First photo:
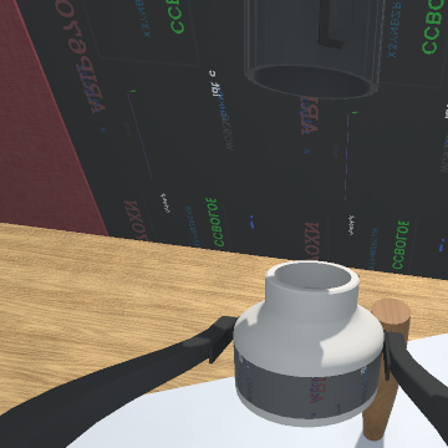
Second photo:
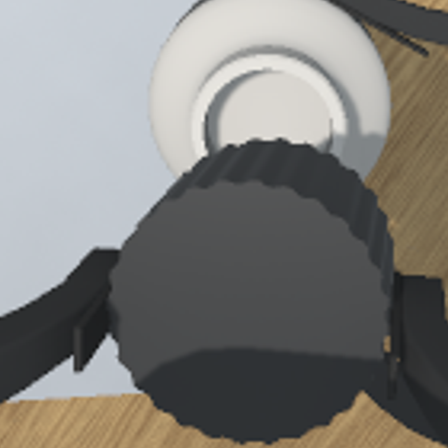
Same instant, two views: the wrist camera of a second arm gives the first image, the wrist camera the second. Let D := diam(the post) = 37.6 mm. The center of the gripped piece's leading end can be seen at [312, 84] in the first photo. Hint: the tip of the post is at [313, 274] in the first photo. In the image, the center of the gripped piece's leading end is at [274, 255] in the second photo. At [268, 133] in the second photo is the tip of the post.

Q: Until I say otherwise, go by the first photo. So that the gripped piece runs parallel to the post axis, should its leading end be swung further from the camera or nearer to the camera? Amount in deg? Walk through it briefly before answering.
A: Leading end at [312, 84]
20 mm back along its center line: [315, 13]
If it were straight, that would be at [315, 10]
The difference has a component of 2.3 px further from the camera
At about 0.86 px/mm, that's 2.3 / 0.86 = 2.7 mm
Its rear end leans asin(2.7 / 20) = 8° that way, so its leading end points nearer to the camera
=> further, 8 deg
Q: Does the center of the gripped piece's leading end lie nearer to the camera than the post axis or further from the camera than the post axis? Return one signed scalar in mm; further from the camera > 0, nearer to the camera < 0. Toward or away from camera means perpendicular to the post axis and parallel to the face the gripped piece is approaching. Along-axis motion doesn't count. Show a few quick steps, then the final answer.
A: The first photo: leading end at [312, 84], post at [313, 274]
The second photo: leading end at [274, 255], post at [268, 133]
Let g be the gap along the axis, d the offset away from the first photo's camera, and s the offset to the right in the first photo
s ≈ -3.0 mm
In the first photo it looks 61.7 mm out along the axis: 0.94 g + 0.34 d = 61.7
In the second photo it looks 2.8 mm across the axis (right is positive): -0.97 d + 0.26 s = 2.8
Solving: g = 67.0 mm, d = -3.7 mm
=> -3.7
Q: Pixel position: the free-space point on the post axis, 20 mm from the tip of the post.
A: [315, 225]
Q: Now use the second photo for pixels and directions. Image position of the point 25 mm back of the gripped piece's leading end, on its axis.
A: [250, 310]
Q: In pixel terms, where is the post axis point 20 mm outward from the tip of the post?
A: [266, 157]
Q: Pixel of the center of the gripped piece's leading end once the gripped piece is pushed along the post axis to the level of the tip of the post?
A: [279, 150]
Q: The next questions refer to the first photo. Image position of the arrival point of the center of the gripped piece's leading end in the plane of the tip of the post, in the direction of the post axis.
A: [305, 277]
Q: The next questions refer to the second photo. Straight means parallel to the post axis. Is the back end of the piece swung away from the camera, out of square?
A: No
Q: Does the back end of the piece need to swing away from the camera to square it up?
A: Yes
